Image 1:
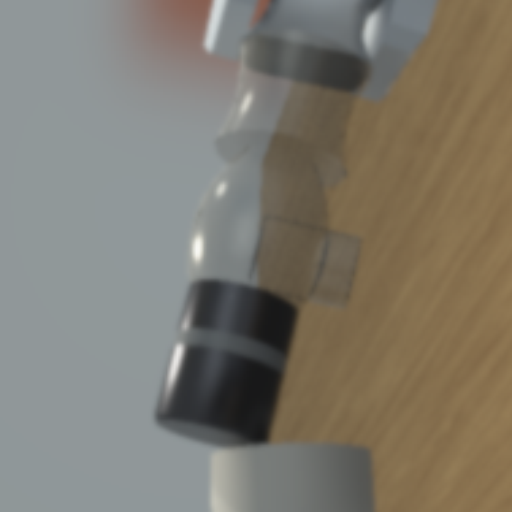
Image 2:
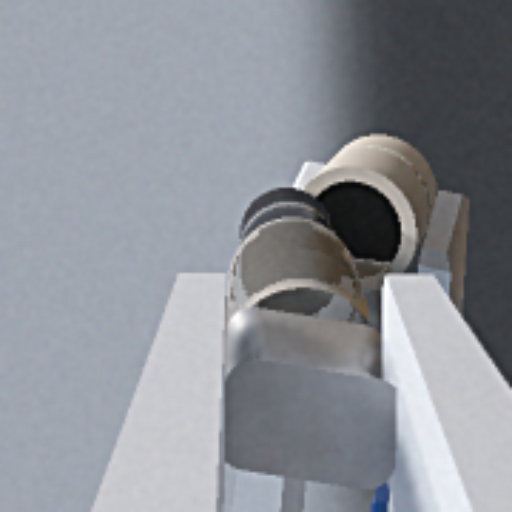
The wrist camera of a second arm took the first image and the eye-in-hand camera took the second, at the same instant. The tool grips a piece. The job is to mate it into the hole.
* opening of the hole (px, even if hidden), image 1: [290, 453]
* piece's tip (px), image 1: [209, 436]
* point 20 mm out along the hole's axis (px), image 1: [282, 267]
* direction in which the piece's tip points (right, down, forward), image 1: [-0.25, 0.91, -0.34]
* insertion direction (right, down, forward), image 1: [0.02, 0.94, -0.33]
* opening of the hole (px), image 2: [353, 229]
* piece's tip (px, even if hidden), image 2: [286, 232]
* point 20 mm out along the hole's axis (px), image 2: [321, 274]
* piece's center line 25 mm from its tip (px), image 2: [294, 297]
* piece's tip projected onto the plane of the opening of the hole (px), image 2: [289, 229]
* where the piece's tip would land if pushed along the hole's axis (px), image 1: [210, 453]
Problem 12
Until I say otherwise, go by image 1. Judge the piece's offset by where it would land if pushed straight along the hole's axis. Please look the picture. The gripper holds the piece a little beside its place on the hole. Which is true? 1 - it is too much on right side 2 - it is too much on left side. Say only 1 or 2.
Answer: 2
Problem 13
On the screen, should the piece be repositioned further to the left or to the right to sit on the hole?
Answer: It should be repositioned further to the right.
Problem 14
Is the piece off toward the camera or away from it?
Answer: toward
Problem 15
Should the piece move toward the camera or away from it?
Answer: away
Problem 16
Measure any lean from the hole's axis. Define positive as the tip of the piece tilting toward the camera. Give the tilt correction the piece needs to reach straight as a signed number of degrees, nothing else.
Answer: -2
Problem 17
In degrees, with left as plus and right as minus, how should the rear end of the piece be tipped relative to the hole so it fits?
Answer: +16°
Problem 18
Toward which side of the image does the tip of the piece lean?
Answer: Left
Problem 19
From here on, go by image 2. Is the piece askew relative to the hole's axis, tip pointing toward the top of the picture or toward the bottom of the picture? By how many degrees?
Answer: 1° up
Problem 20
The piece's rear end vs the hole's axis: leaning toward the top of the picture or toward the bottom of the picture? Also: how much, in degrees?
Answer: 1° down
